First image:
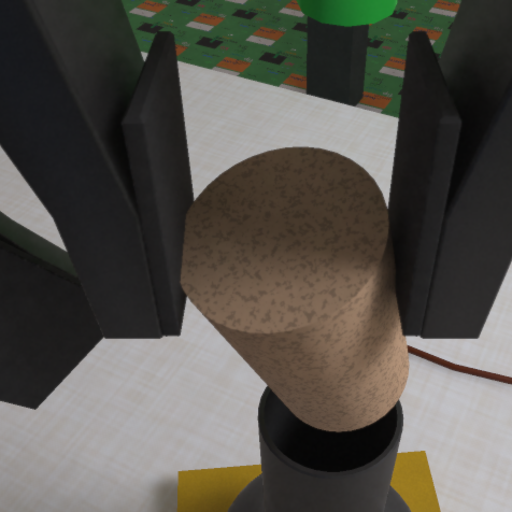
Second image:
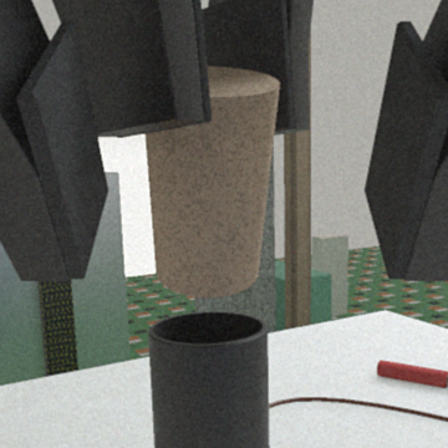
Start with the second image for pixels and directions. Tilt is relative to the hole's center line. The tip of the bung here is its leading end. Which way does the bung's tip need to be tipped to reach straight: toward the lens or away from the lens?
Toward the lens, by 20°.
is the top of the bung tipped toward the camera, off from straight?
yes
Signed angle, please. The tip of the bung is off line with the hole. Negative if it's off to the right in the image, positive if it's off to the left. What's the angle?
3°
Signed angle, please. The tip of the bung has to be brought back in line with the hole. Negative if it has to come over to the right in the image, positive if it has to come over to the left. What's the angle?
-3°
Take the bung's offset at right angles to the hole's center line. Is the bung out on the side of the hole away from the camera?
Yes
